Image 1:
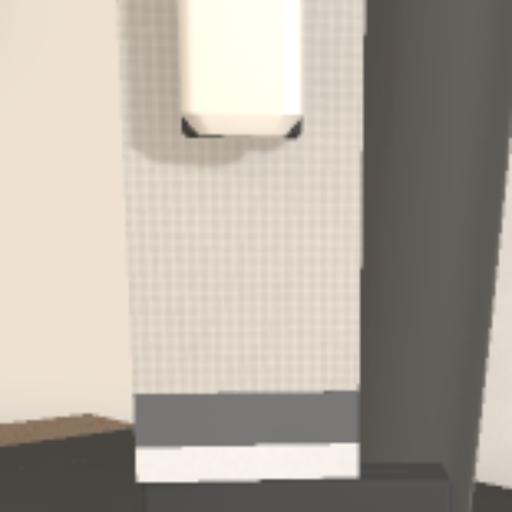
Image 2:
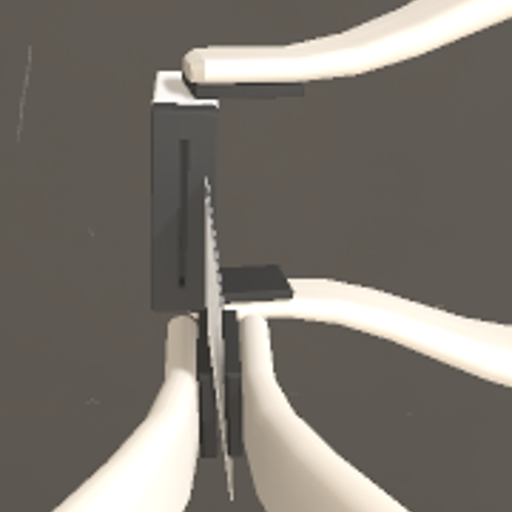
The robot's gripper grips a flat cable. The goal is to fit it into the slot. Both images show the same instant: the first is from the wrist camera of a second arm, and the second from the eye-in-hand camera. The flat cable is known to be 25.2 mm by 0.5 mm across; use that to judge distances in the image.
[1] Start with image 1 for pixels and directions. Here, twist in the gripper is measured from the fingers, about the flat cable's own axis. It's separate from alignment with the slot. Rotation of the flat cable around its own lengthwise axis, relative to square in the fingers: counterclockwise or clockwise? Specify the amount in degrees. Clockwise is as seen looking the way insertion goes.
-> counterclockwise, 5°

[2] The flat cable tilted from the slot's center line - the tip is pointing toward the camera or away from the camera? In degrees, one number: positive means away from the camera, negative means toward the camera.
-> 0

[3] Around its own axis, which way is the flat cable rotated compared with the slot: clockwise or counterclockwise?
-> counterclockwise

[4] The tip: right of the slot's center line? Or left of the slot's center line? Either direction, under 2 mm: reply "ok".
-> left

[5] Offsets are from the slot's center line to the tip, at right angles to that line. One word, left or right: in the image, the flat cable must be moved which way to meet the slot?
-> right

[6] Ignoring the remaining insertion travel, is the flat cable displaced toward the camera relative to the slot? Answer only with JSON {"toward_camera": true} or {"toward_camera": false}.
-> {"toward_camera": true}

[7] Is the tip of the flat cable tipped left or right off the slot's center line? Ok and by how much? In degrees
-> 0°
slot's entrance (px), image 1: (298, 471)
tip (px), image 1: (248, 479)
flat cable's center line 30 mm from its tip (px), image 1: (244, 205)
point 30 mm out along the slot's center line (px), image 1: (298, 206)
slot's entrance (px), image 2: (182, 216)
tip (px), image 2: (215, 249)
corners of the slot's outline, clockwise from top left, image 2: (181, 142), (187, 142), (184, 286), (179, 286)
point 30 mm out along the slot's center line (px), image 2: (180, 289)
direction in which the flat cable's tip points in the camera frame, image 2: [-0.05, -0.47, 0.88]
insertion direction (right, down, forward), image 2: [-0.05, -0.47, 0.88]
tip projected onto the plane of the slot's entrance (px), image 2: (215, 248)
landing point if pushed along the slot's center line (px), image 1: (248, 481)
